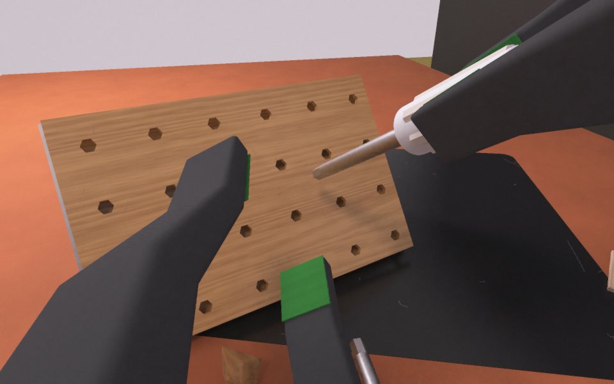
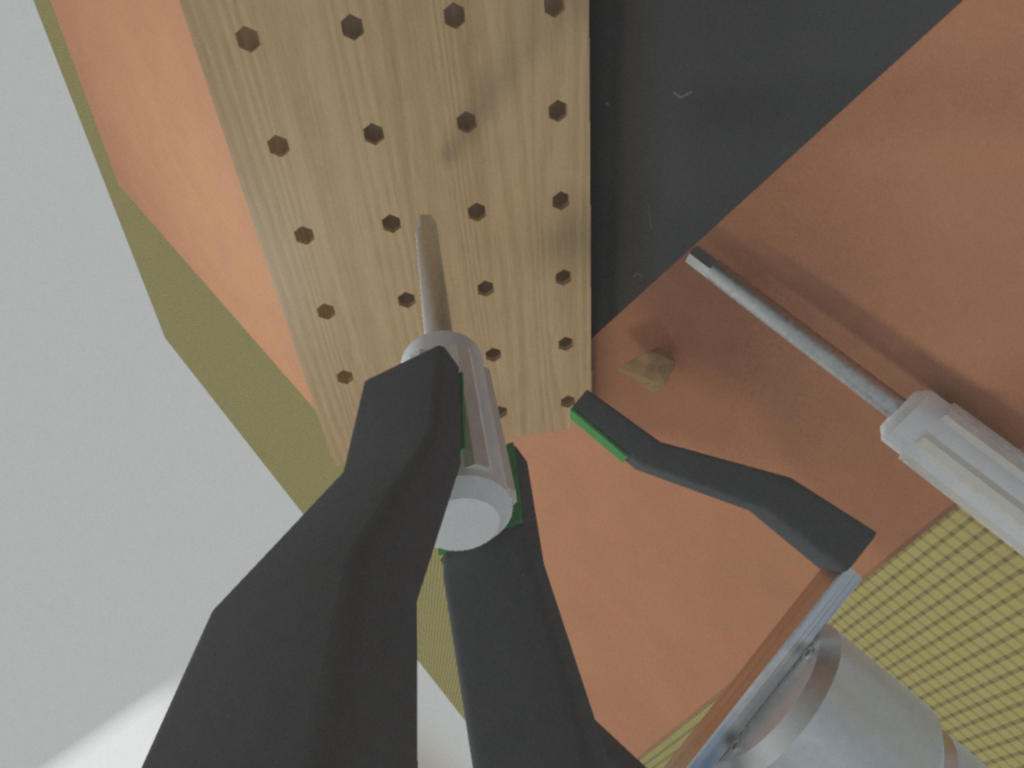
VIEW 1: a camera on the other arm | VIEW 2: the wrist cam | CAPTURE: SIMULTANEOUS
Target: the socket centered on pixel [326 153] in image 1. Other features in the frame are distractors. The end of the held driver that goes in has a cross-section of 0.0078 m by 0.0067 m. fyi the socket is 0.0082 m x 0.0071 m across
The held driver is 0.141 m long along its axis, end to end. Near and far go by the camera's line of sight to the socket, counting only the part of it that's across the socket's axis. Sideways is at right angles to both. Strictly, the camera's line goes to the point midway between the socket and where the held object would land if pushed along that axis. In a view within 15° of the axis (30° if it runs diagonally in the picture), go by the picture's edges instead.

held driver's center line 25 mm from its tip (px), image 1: x=338, y=164
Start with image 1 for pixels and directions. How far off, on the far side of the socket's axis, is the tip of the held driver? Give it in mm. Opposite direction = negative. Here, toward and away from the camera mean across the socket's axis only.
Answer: -27.3
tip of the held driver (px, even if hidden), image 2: x=425, y=223
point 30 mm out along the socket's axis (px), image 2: x=372, y=162
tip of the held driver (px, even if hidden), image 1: x=317, y=173
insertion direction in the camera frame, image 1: [-0.42, 0.16, 0.90]
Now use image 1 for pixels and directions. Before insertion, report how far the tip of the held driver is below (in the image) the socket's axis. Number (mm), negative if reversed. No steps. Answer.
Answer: 8.9
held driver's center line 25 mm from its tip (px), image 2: x=429, y=254
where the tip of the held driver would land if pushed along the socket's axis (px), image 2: x=422, y=195
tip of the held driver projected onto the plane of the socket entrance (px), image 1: x=300, y=181
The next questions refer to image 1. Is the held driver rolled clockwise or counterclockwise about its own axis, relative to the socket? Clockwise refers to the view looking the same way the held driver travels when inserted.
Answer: counterclockwise
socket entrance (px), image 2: x=373, y=134
